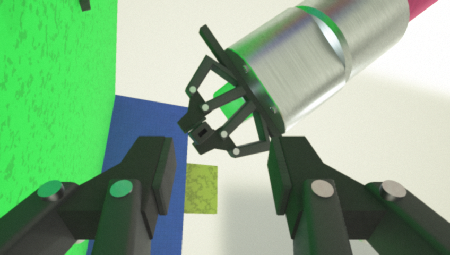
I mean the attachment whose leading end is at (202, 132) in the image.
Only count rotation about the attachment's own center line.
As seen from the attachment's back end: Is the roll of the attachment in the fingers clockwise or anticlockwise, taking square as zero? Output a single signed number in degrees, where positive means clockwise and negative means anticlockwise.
5
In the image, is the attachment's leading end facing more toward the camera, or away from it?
Toward
